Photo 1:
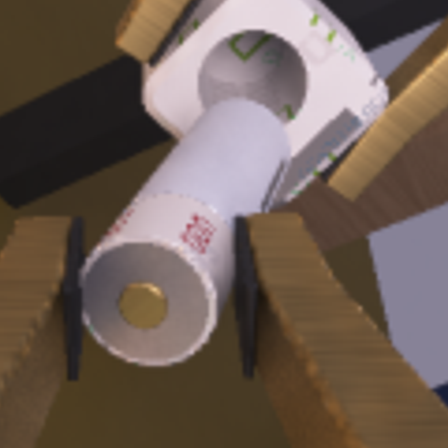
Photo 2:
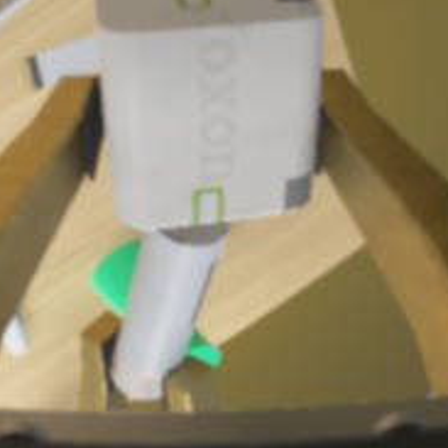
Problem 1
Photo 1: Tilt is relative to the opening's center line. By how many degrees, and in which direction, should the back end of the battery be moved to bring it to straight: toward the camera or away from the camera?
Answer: 6°, away from the camera
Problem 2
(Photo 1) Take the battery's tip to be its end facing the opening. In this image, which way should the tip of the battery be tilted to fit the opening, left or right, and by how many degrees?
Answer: Left, 14 degrees
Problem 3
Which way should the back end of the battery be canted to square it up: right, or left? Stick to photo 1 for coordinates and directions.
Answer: It should be canted right.
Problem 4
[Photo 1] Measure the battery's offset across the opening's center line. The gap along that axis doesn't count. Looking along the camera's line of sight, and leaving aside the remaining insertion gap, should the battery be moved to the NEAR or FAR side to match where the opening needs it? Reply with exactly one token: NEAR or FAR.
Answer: NEAR
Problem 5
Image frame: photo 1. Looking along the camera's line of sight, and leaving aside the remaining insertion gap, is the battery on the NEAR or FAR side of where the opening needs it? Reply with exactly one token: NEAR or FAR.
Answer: FAR
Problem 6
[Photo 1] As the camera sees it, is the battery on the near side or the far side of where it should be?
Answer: the far side
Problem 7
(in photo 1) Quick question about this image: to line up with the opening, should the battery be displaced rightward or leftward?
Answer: It should be displaced rightward.
